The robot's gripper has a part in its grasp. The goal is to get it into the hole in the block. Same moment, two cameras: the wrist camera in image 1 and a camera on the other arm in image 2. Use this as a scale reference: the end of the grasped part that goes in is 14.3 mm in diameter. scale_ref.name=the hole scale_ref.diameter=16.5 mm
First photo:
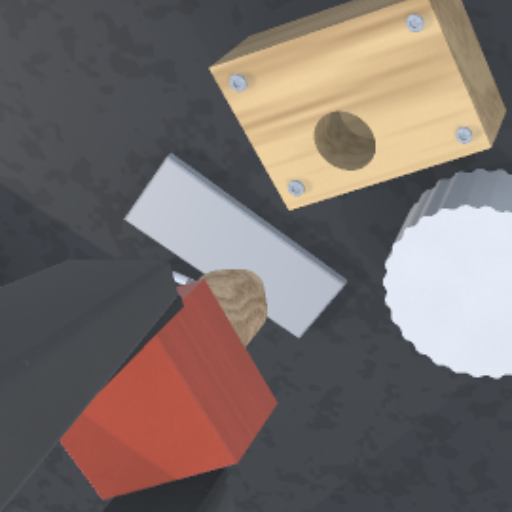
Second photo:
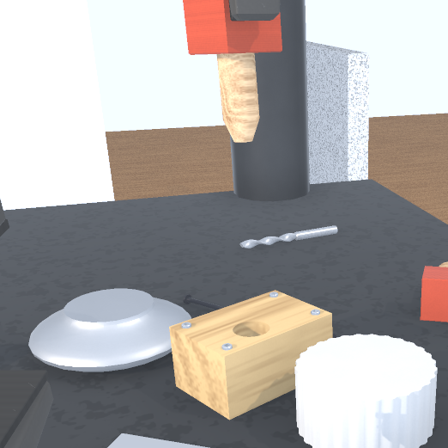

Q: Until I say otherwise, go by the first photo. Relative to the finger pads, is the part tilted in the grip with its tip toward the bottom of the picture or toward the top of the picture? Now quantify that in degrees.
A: 0°

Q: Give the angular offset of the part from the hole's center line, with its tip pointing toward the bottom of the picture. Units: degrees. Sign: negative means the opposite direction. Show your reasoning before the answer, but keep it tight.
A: Tip at (246, 285)
50 mm back along its center line: (134, 410)
If it were straight, that would be at (141, 429)
The difference has a component of 19.8 px toward the top of the picture
At about 5.36 px/mm, that's 19.8 / 5.36 = 3.7 mm
Its rear end leans asin(3.7 / 50) = 4° that way, so its tip points toward the bottom of the picture
=> +4

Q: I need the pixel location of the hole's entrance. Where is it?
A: (344, 141)

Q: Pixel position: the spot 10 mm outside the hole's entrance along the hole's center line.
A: (334, 154)

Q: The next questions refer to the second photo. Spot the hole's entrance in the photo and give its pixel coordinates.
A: (251, 328)

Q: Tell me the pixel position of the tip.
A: (243, 141)

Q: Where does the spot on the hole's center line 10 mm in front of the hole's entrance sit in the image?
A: (250, 308)

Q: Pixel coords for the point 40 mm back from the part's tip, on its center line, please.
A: (233, 32)

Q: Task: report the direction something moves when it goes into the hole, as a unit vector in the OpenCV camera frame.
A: [0.00, 0.91, 0.42]

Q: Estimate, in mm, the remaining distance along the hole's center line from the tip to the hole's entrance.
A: 82.1 mm

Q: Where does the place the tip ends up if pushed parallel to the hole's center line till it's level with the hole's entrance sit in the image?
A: (254, 328)

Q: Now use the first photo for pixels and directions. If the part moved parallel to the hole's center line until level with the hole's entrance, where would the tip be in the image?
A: (350, 143)

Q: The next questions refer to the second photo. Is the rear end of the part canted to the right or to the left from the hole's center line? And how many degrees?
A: Left, 1°

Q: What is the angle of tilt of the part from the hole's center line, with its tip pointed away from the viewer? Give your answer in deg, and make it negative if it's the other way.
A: -4

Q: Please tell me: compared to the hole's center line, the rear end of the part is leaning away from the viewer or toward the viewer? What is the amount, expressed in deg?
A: Away, 4°
